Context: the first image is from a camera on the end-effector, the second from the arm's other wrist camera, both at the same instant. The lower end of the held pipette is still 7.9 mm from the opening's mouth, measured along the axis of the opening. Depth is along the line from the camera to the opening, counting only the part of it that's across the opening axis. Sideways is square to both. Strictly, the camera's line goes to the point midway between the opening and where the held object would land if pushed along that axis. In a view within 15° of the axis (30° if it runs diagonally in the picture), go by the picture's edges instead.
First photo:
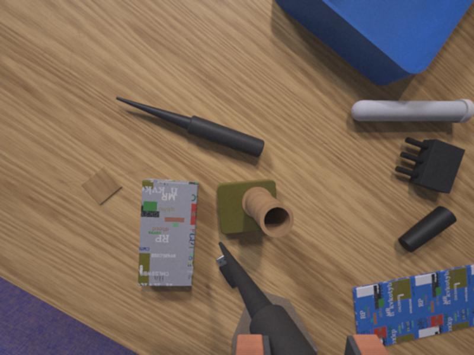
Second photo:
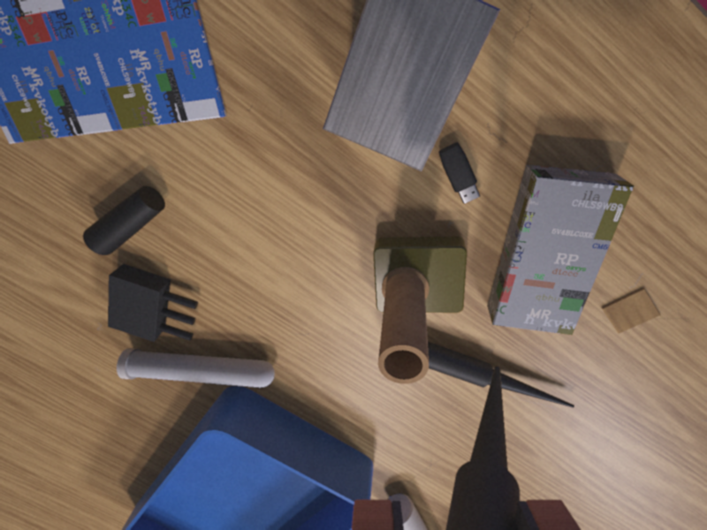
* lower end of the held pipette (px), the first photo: (220, 243)
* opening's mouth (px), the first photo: (277, 220)
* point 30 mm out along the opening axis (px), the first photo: (295, 236)
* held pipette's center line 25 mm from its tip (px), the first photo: (237, 272)
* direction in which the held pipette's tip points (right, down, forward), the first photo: [-0.35, -0.28, 0.89]
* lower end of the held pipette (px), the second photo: (497, 368)
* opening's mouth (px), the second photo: (403, 365)
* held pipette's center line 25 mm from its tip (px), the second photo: (493, 412)
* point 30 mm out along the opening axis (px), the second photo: (401, 431)
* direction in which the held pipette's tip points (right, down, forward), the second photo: [0.35, -0.27, 0.90]
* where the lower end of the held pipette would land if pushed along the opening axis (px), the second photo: (493, 353)
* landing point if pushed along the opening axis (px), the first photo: (219, 238)
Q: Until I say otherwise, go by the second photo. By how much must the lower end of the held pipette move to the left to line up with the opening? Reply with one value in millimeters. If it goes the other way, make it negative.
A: 32.5
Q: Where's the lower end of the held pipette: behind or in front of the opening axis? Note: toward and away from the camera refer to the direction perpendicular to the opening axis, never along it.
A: in front
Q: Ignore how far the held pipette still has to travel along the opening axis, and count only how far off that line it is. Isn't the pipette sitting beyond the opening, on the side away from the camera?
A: No
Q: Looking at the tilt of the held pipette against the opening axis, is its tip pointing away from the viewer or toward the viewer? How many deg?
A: 14° away
